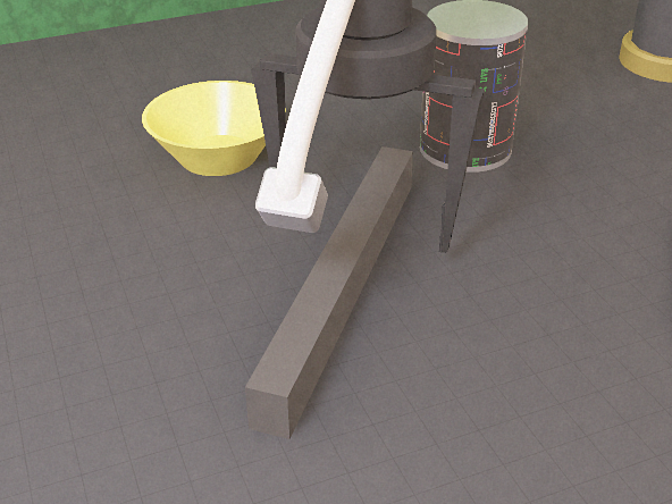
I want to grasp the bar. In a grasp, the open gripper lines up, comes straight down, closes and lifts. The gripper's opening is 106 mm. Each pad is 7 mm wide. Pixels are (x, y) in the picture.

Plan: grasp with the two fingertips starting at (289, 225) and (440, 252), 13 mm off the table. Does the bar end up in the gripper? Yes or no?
Yes
